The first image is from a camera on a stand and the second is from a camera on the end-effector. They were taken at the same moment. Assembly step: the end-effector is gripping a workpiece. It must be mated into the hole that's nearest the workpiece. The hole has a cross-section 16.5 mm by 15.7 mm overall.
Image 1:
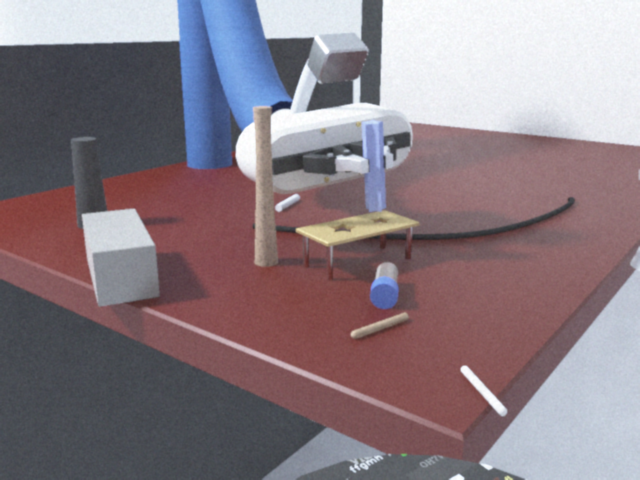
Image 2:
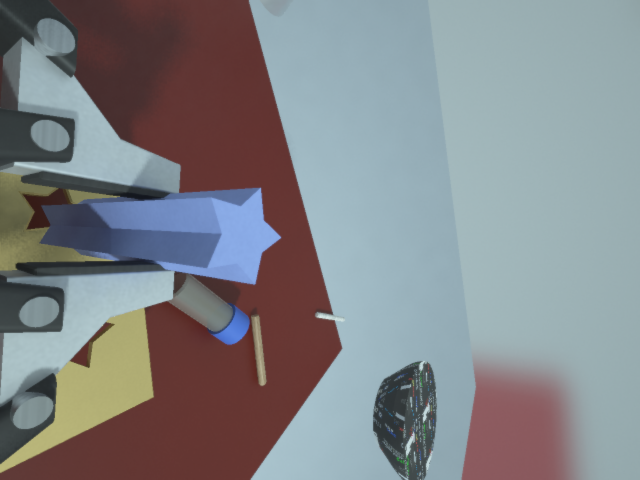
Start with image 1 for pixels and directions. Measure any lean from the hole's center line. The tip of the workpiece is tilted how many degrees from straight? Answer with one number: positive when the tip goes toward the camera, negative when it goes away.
-3.4°

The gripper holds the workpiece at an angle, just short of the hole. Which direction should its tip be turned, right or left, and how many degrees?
Left, 3.8 degrees

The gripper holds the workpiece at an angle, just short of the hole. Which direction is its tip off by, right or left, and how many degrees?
Right, 3.8 degrees

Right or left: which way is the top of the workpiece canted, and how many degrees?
Left, 3.8 degrees

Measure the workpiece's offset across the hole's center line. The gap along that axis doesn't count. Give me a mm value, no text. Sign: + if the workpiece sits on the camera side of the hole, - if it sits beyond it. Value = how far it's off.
3.5

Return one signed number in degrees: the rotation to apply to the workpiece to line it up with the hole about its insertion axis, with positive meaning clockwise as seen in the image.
-6.5

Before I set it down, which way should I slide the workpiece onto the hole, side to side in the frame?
Right

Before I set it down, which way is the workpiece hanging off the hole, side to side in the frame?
Left

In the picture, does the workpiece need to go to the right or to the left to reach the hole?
It needs to go to the right.
